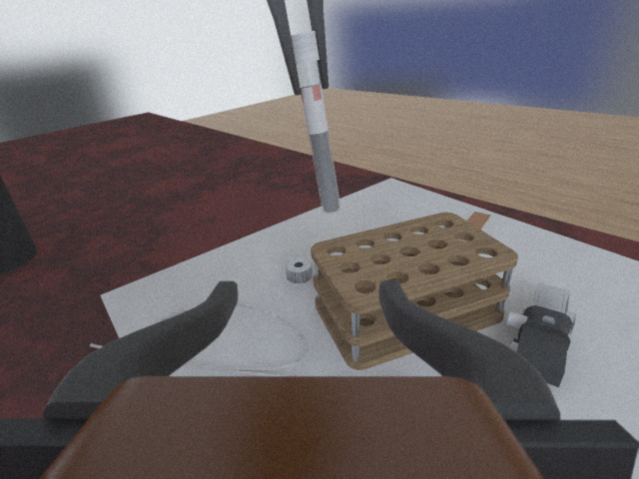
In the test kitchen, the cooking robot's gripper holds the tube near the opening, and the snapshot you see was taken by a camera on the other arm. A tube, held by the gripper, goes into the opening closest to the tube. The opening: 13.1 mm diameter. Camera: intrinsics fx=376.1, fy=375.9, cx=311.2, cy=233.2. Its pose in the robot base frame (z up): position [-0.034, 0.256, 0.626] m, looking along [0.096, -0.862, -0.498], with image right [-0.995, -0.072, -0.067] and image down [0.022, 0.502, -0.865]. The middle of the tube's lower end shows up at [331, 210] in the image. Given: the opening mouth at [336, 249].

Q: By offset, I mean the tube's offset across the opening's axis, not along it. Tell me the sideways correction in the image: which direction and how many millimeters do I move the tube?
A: Right, 2.1 mm

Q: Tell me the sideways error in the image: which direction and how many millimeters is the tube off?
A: Left, 2.1 mm

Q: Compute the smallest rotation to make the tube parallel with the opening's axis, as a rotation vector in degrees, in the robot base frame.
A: [-4, -7, 0]

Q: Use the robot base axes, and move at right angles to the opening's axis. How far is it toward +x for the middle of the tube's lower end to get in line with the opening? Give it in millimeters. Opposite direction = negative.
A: -2.2

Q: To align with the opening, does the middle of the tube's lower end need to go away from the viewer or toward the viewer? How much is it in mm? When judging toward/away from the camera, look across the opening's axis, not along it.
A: 1.3 mm toward

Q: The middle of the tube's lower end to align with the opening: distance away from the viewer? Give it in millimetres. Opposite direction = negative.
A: -1.3

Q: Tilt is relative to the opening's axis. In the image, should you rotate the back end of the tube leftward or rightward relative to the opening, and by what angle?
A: Rightward, 6.7°

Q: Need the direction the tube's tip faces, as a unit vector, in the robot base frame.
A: [-0.12, 0.07, -0.99]

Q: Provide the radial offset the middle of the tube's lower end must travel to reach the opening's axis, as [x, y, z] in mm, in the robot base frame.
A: [-2.2, 1.2, 0.0]

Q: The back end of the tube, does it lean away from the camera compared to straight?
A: Yes

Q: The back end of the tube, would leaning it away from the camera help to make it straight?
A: No

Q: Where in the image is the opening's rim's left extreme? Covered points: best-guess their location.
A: [327, 250]

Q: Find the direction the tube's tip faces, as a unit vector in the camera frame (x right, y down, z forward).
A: [0.18, 0.89, 0.42]

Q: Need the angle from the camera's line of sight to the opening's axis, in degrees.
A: 57.4

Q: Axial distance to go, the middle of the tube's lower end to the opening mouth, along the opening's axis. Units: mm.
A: 30.3 mm

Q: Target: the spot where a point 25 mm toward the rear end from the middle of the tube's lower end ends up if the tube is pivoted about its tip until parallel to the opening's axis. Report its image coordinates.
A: [330, 175]

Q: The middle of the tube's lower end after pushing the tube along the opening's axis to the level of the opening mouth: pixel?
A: [333, 249]
